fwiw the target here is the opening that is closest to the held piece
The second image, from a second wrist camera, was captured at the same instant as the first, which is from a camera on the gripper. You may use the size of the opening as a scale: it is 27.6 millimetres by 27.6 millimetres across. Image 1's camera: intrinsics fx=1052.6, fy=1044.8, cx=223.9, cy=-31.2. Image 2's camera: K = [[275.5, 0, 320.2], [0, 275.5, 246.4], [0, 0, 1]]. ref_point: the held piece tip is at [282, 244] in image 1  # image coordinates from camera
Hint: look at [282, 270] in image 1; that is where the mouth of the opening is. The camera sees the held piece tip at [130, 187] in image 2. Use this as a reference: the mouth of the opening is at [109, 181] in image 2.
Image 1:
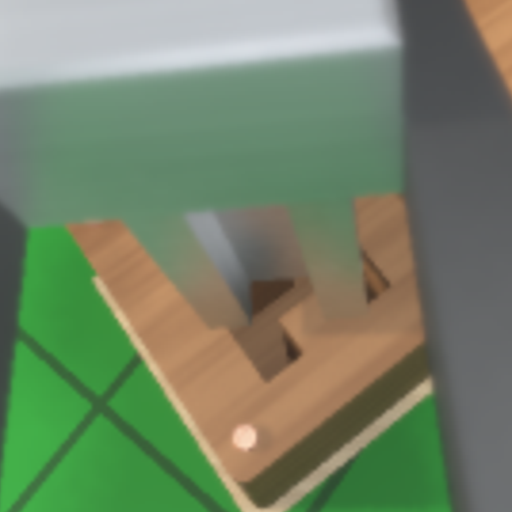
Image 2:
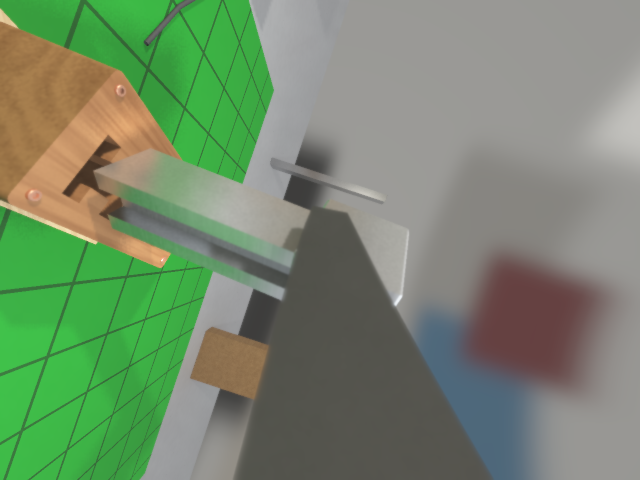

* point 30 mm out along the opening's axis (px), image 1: [271, 215]
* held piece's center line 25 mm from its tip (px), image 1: [265, 200]
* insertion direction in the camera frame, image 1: [0.10, 0.53, 0.84]
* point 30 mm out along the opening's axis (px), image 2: [174, 209]
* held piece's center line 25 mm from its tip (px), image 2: [182, 208]
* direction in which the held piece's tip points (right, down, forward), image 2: [-0.92, -0.37, 0.09]
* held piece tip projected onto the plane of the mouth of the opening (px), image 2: [114, 180]
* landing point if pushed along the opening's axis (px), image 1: [284, 257]

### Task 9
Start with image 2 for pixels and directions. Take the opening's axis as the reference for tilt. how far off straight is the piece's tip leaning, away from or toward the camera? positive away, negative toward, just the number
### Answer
+3°

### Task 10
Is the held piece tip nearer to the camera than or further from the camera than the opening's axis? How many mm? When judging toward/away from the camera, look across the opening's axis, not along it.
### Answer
2.1 mm further

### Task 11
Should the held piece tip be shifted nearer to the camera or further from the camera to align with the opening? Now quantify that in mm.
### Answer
2.1 mm nearer

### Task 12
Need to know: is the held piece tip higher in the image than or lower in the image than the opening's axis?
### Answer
higher

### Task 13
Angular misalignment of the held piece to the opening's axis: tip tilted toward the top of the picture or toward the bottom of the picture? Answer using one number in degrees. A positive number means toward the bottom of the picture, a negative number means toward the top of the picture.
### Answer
1

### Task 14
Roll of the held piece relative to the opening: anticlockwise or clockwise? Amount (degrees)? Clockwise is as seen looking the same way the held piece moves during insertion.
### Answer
33° clockwise

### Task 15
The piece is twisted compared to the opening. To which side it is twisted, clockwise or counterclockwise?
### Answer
Clockwise
